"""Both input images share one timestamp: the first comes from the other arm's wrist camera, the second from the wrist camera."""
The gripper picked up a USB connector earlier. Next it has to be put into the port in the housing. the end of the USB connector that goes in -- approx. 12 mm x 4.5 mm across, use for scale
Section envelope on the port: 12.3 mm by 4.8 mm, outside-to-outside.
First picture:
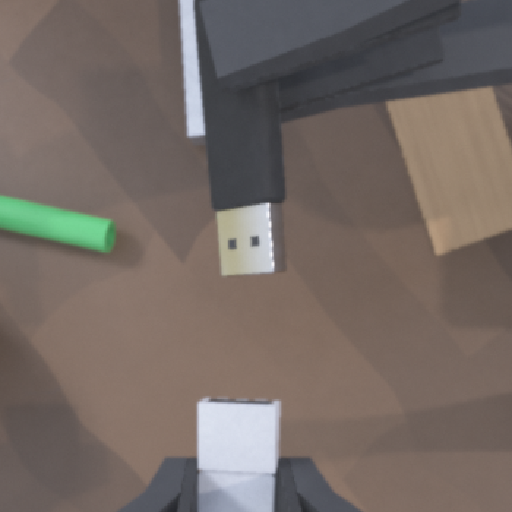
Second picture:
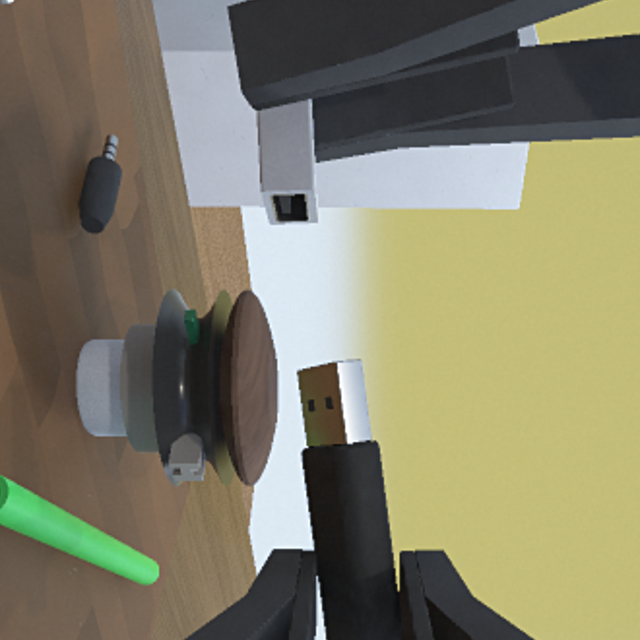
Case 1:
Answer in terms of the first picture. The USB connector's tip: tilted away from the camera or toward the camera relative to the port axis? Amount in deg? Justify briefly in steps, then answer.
Tip at (253, 274)
30 mm back along its center line: (239, 99)
If it were straight, that would be at (257, 101)
The difference has a component of 3.6 px toward the camera
At about 1.83 px/mm, that's 3.6 / 1.83 = 2.0 mm
Its back end leans asin(2.0 / 30) = 4° that way, so its tip points away from the camera
Final answer: away, 4°
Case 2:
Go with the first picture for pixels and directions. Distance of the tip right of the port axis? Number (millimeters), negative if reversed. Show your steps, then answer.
Tip at (253, 274), port at (240, 401)
Gap along the axis ≈ 24.3 mm
Pushed straight in, it lands at (250, 405)
Its miss has a component of 10.8 px right
Scale that way ≈ 5.19 px/mm
Offset = 10.8 / 5.19 = 2.1 mm
Final answer: +2.1
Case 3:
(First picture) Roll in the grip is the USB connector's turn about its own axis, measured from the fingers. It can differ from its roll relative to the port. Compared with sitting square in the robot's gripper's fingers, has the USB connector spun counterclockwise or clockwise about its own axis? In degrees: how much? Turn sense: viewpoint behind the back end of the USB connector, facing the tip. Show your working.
Across its tip, its midline runs from (228, 276) to (280, 272)
Square in the fingers, that would run from (221, 277) to (286, 271)
So it's rolled about 32° clockwise
Final answer: clockwise, 32°
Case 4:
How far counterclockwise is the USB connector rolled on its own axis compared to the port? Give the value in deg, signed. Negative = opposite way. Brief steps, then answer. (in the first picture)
Across its tip, its midline runs from (228, 276) to (280, 272)
Matched to the port, that would run from (221, 277) to (286, 271)
So it's rolled about 31° clockwise
Final answer: -31
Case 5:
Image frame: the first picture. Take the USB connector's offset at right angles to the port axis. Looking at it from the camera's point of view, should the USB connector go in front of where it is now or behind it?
behind
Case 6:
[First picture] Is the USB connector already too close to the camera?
Yes
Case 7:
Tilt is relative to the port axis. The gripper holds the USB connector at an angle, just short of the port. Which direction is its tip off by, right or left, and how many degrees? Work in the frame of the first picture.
Right, 6 degrees
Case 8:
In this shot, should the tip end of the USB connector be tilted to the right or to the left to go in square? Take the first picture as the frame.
It should be tilted to the left.
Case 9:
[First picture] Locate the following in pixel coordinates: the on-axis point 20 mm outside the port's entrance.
(242, 298)
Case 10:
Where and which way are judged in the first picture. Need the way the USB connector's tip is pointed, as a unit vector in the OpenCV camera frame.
[0.09, 0.97, 0.21]
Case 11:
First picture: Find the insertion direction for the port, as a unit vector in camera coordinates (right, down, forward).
[-0.02, 0.99, 0.15]
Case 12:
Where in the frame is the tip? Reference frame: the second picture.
(328, 364)
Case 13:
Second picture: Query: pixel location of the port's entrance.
(291, 208)
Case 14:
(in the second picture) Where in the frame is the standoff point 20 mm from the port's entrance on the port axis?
(297, 340)
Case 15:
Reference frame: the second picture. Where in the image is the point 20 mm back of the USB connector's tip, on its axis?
(345, 497)
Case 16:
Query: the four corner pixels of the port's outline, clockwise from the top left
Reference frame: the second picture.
(271, 194), (304, 193), (308, 220), (278, 221)
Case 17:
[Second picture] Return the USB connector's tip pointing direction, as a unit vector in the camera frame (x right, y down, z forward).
[-0.13, -0.99, -0.09]
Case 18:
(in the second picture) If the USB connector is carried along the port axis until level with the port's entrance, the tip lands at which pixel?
(319, 201)
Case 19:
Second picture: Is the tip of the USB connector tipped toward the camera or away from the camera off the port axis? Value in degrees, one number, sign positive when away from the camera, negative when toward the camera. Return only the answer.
-5
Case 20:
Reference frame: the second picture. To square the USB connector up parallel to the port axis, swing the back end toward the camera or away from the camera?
toward
